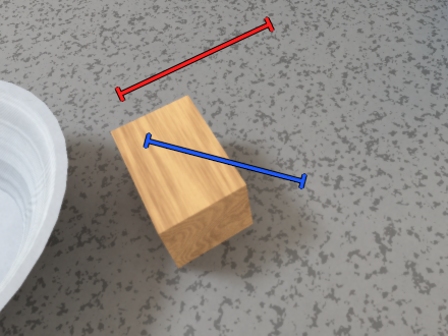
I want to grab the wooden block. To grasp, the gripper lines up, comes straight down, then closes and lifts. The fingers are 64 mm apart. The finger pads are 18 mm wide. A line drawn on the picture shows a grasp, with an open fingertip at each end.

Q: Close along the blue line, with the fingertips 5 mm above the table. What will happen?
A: It slips out as the fingers close.
